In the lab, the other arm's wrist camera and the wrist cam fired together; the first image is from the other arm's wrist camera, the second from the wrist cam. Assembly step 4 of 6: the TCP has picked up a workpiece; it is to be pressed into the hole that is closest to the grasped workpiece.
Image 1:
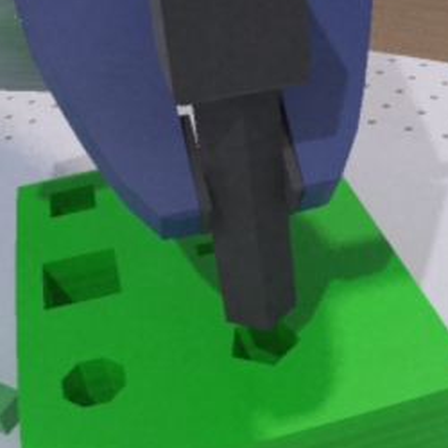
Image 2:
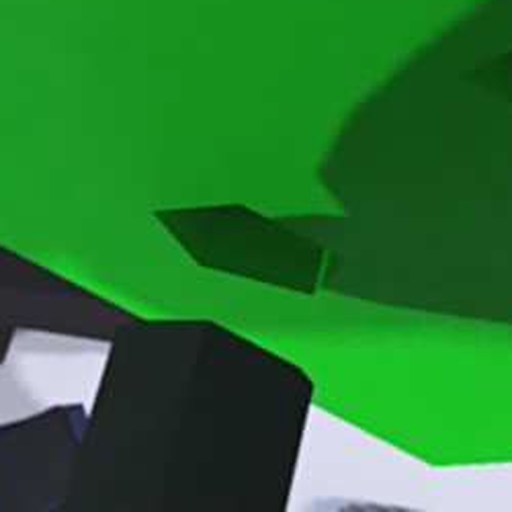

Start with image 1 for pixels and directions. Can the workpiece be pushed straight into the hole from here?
Yes. It's lined up and straight, so guide it straight in.
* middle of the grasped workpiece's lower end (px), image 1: [259, 310]
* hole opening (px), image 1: [263, 340]
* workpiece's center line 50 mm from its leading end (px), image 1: [226, 34]
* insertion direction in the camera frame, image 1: [0.02, 0.80, 0.60]
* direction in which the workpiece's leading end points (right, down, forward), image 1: [0.02, 0.80, 0.60]
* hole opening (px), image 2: [248, 248]
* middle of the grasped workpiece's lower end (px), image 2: [219, 352]
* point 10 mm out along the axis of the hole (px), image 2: [211, 393]
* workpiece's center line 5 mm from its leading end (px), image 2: [198, 428]
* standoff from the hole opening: 7.3 mm
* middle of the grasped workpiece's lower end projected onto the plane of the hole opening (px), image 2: [246, 247]
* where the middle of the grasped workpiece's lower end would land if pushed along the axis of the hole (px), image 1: [263, 341]
